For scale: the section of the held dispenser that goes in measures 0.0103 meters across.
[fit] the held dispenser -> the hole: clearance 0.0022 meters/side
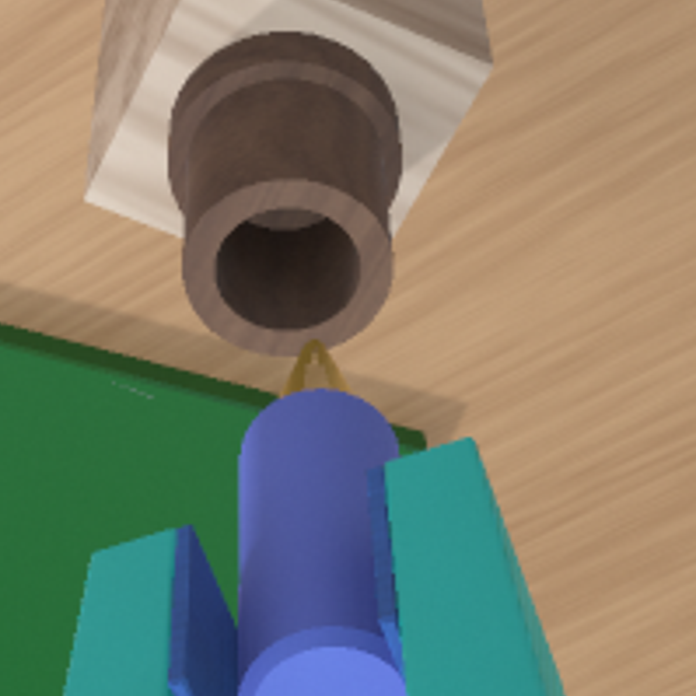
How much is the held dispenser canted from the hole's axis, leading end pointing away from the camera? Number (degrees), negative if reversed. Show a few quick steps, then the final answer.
If it were straight, the held dispenser would be seen about 35° from end-on
It's seen about 27° from end-on
Its rear end leans 35 - 27 = 8° closer to the camera, so its leading end points farther from the camera
Final answer: +8
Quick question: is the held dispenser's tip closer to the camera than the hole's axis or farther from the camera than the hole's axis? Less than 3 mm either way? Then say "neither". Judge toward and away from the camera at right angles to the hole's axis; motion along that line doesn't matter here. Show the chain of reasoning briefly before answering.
Leading end at [314, 349], hole at [287, 270]
Gap along the axis ≈ 22.0 mm
Pushed straight in, it lands at [308, 221]
Its miss has a component of 48.5 px closer to the camera
Scale that way ≈ 8.53 px/mm
Offset = 48.5 / 8.53 = 5.7 mm
Final answer: Closer
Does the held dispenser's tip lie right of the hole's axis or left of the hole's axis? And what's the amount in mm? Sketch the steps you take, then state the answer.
Leading end at [314, 349], hole at [287, 270]
Gap along the axis ≈ 22.0 mm
Pushed straight in, it lands at [308, 221]
Its miss has a component of 22.9 px right
Scale that way ≈ 10.1 px/mm
Offset = 22.9 / 10.1 = 2.3 mm
Final answer: 2.3 mm right
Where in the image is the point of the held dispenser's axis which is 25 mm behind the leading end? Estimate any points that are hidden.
[321, 487]
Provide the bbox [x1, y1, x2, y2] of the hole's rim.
[214, 207, 360, 331]
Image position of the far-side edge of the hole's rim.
[289, 331]
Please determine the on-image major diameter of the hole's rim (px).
147
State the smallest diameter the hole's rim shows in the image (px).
122
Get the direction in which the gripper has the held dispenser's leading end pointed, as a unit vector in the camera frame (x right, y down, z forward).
[0.03, -0.48, 0.88]
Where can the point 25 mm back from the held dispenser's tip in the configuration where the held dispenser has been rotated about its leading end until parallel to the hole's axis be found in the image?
[321, 525]
